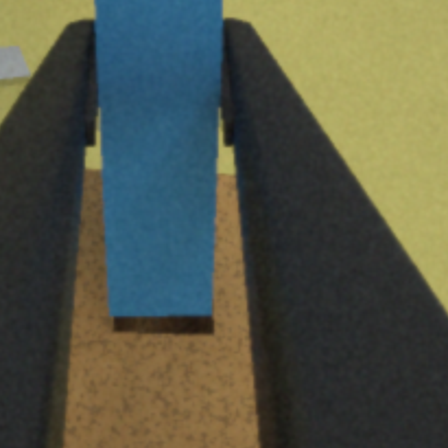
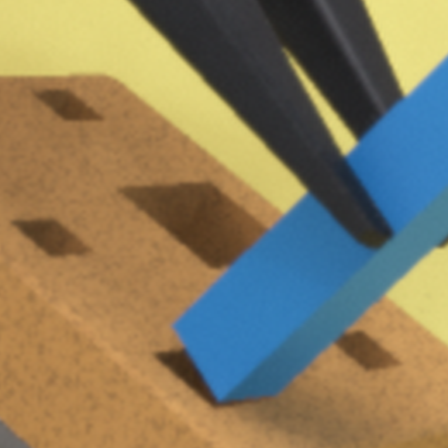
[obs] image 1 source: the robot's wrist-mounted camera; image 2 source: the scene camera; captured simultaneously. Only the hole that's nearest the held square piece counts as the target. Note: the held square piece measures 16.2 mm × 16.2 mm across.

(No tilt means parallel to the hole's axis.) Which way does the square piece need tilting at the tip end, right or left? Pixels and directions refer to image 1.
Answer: Left
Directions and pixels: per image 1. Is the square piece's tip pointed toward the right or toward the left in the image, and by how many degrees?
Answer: Toward the right, 6°
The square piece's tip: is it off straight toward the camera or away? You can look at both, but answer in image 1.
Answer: Toward, by 18°.
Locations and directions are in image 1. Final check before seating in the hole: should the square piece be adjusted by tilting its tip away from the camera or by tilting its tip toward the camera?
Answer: It should be adjusted by tilting its tip 18° away from the camera.
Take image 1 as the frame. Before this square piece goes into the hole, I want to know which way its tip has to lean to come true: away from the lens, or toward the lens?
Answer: Away from the lens
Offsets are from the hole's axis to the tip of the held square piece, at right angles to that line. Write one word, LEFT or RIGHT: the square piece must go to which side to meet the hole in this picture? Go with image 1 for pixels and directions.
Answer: RIGHT
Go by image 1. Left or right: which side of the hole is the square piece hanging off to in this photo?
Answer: left
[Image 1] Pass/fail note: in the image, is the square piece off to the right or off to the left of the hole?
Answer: Off to the left
